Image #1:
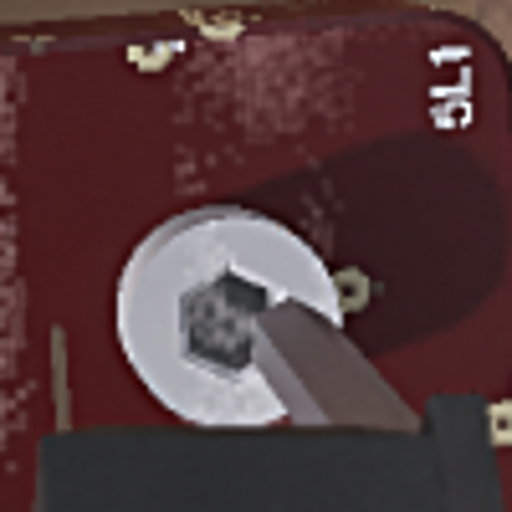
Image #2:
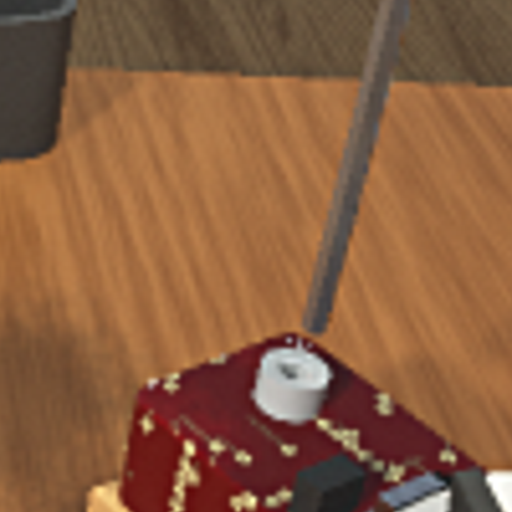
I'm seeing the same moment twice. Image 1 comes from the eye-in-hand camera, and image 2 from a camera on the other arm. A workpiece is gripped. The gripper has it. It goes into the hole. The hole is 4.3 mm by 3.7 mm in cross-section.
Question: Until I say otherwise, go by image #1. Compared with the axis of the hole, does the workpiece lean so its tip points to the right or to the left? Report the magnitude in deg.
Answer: right, 1.4°
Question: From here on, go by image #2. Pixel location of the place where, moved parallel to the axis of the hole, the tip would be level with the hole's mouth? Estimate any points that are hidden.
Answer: (304, 365)
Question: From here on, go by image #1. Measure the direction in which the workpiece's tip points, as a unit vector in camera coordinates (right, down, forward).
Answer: [0.02, -0.18, 0.98]
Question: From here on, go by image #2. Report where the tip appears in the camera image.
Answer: (313, 328)
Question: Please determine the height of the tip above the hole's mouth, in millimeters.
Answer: 6 mm
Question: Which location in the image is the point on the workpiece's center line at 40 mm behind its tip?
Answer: (385, 46)
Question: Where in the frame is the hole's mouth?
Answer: (295, 369)
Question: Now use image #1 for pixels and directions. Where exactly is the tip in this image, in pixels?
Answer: (289, 338)
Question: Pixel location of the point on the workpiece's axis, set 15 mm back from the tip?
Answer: (336, 398)
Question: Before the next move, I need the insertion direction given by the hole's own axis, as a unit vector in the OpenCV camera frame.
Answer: [0.00, -0.16, 0.99]
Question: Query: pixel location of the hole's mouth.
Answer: (234, 323)
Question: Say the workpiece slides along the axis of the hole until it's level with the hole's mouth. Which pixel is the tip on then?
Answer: (270, 320)
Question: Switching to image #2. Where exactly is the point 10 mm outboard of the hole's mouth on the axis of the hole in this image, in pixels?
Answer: (311, 305)
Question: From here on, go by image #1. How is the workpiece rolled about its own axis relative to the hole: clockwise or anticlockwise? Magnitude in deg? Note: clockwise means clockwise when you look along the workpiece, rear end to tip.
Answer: clockwise, 4.6°
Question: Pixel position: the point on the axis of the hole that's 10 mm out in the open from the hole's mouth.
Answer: (265, 355)
